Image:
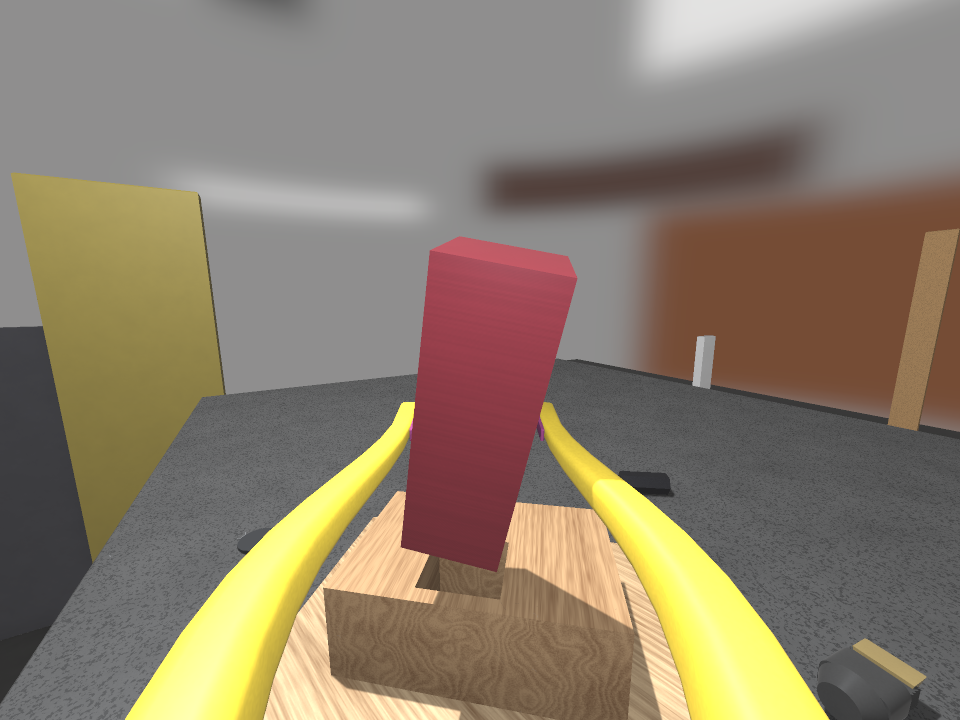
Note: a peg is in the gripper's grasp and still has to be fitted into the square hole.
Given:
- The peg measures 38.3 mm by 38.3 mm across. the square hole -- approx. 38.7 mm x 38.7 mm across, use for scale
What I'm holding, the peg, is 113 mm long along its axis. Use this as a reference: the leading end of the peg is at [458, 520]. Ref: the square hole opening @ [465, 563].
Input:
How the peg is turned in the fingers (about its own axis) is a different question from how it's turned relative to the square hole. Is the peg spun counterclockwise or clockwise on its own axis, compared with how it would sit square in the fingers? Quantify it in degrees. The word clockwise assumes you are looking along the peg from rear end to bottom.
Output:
9 deg clockwise
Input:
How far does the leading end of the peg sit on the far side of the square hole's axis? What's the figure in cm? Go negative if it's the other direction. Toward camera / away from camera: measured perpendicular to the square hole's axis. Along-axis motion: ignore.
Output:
-1.59
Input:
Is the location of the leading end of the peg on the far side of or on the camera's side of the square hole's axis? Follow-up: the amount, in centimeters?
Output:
1.59 cm to the camera's side
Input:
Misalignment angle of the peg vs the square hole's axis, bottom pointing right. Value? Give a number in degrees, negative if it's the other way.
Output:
-8
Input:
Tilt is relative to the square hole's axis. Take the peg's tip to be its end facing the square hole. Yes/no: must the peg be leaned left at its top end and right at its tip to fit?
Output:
yes
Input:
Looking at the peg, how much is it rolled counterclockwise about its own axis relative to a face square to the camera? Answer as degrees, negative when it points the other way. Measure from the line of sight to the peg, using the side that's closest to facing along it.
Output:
-3
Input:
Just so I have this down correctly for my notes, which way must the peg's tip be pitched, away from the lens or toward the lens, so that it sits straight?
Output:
Toward
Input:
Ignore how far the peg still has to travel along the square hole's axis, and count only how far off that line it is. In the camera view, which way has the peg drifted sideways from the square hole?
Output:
To the left
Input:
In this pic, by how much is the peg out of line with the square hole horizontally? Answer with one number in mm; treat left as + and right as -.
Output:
+3.1 mm
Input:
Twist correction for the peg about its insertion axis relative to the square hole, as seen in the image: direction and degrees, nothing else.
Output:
clockwise 2°
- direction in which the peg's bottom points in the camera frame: [-0.15, 0.89, 0.43]
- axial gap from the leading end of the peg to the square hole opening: 3.33 cm
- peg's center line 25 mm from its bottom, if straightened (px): [457, 466]
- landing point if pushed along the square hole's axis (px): [459, 588]
